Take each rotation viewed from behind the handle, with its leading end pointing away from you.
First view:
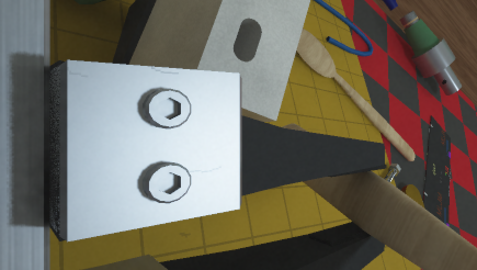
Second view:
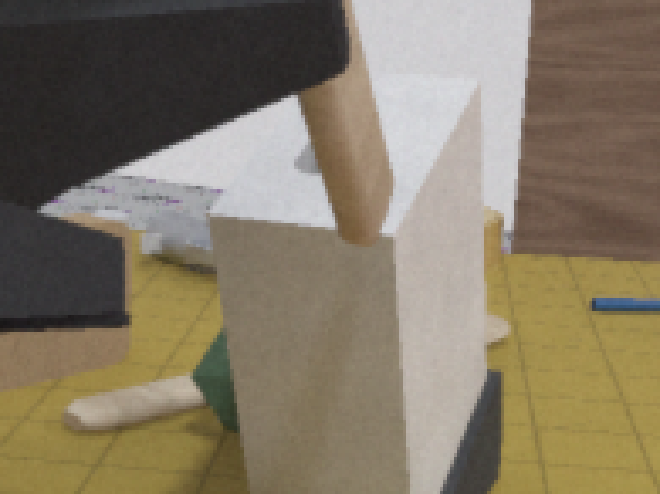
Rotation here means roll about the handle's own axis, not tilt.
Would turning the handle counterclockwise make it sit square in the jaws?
yes

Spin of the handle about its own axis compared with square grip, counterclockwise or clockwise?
clockwise
